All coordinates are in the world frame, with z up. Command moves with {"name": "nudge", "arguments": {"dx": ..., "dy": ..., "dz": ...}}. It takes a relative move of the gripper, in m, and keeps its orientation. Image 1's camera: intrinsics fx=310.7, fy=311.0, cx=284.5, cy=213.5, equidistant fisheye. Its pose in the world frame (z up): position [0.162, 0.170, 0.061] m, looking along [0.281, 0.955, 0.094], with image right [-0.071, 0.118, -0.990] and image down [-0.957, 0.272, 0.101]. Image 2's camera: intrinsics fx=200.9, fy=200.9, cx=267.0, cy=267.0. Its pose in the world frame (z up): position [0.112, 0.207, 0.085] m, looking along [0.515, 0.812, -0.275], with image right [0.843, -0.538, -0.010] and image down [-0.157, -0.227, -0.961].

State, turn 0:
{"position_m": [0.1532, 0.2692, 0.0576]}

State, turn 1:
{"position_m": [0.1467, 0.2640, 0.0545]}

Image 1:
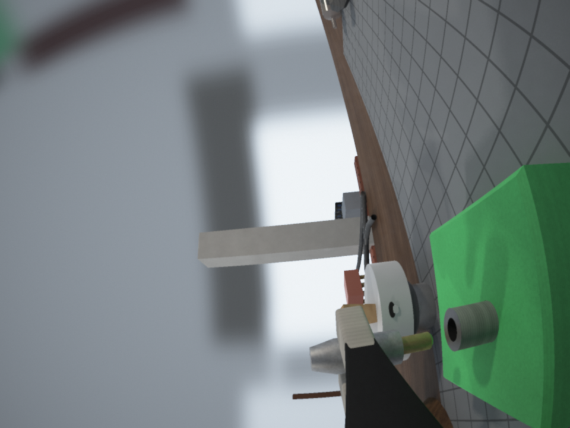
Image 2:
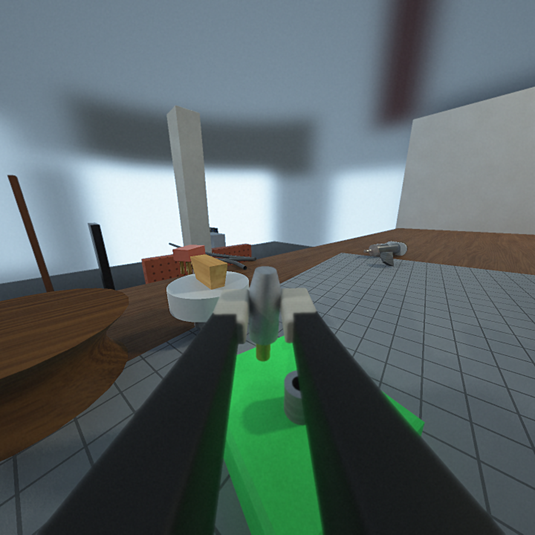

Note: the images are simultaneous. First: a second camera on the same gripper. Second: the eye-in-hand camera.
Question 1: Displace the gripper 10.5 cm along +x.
{"name": "nudge", "arguments": {"dx": 0.1050, "dy": 0.0000, "dz": 0.0000}}

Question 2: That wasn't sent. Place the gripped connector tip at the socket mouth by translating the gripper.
{"name": "nudge", "arguments": {"dx": 0.0046, "dy": -0.0172, "dz": -0.0003}}
